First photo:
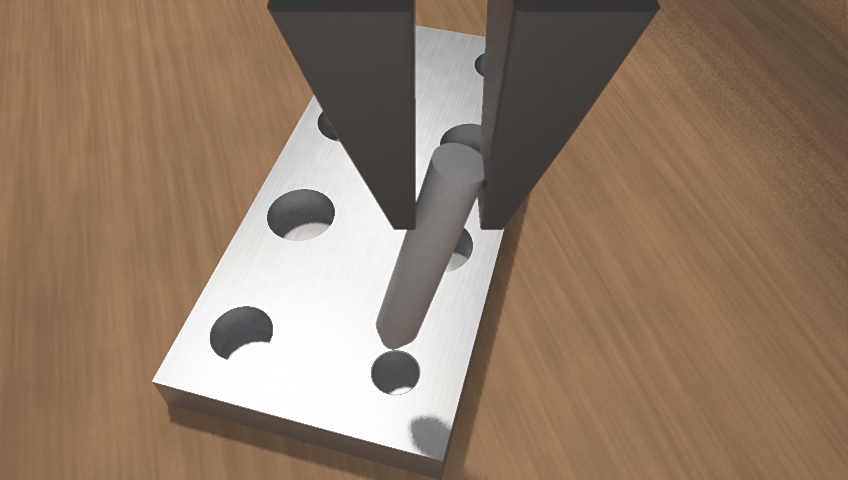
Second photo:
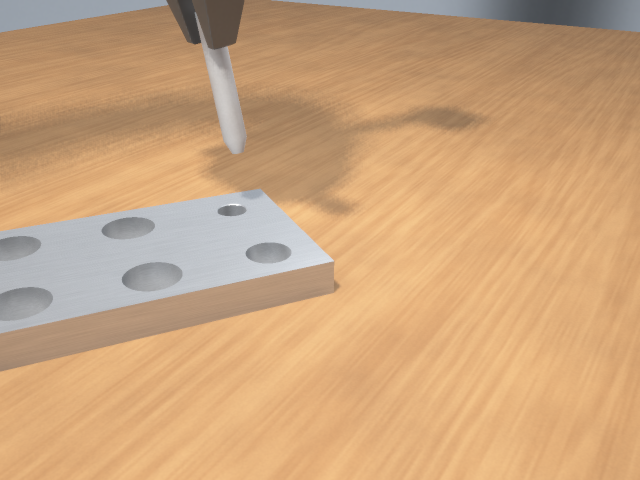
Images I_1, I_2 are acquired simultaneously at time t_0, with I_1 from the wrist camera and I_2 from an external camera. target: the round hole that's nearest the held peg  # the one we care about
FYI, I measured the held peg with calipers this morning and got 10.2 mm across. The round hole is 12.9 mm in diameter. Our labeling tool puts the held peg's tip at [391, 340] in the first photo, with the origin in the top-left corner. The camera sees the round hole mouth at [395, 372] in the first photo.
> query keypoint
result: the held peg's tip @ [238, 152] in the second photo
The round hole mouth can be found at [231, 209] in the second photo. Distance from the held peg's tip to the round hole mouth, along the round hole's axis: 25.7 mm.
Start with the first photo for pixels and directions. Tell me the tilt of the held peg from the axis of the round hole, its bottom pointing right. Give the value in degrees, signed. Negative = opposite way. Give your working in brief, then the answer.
Bottom at [391, 340]
50 mm back along its center line: [446, 199]
If it were straight, that would be at [383, 203]
The difference has a component of 63.5 px right
At about 5.44 px/mm, that's 63.5 / 5.44 = 11.7 mm
Its tail end leans asin(11.7 / 50) = 14° that way, so its bottom points left
=> -14
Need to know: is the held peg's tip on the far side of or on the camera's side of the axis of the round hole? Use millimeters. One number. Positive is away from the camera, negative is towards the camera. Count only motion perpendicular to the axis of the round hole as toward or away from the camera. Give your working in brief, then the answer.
The first photo: bottom at [391, 340], round hole at [395, 372]
The second photo: bottom at [238, 152], round hole at [231, 209]
Let g be the gap along the axis, d the offset away from the first photo's camera, and s the offset to the right in the first photo
s ≈ -0.4 mm
In the first photo it looks 7.5 mm out along the axis: 0.46 g + 0.89 d = 7.5
In the second photo it looks 24.6 mm out along the axis: 0.92 g - 0.24 d + 0.32 s = 24.6
Solving: g = 25.6 mm, d = -4.8 mm
=> -4.8
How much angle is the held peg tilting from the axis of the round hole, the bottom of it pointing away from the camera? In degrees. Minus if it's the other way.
-1
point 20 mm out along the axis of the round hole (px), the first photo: [393, 334]
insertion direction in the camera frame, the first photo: [0.00, 0.61, 0.79]
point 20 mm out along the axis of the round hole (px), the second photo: [229, 167]
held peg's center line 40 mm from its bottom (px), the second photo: [217, 58]
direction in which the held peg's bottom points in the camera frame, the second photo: [0.18, 0.94, 0.30]
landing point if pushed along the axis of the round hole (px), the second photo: [240, 207]
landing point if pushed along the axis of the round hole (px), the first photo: [395, 388]
